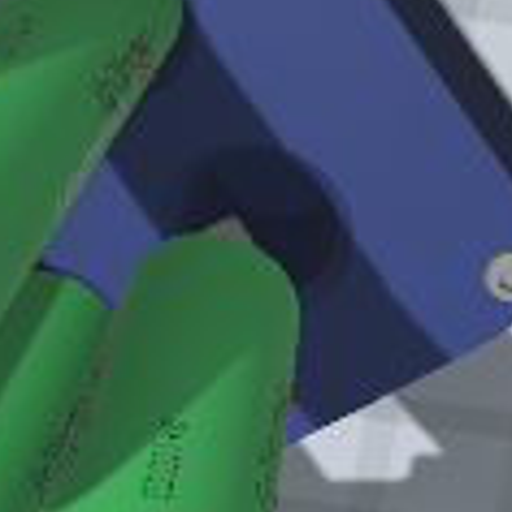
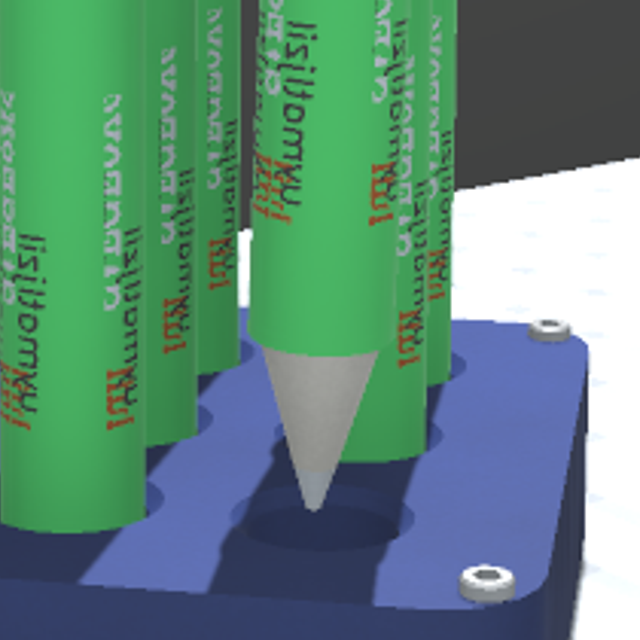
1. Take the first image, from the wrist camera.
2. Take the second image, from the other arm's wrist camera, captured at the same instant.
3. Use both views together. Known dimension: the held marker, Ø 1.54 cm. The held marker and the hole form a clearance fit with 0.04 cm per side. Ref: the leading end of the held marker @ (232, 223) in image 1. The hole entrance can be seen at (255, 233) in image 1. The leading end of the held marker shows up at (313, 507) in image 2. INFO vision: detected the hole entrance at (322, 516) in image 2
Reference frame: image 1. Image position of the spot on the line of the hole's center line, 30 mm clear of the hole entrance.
(208, 379)
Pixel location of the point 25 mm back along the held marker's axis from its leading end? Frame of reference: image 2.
(322, 279)
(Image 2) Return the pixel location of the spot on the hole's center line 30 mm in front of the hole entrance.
(325, 237)
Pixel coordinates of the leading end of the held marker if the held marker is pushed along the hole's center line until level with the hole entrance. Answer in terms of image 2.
(313, 508)
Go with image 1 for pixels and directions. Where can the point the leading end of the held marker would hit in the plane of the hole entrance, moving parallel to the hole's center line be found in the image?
(232, 223)
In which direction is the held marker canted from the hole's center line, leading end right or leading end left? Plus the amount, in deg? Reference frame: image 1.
2.3° left
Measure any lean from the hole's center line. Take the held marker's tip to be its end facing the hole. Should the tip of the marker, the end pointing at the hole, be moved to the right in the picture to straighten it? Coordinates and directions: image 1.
Yes
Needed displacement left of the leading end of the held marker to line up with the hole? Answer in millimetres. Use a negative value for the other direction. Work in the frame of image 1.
-2.4
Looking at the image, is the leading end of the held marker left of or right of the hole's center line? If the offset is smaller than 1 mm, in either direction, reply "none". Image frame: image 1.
Left
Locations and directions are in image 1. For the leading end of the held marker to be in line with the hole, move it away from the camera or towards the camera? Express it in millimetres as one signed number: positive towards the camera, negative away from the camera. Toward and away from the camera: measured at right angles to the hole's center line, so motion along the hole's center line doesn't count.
-0.3
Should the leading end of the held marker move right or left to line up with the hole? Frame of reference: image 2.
Right
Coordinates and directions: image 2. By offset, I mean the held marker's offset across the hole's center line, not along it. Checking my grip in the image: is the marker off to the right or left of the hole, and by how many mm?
Left, 1.0 mm
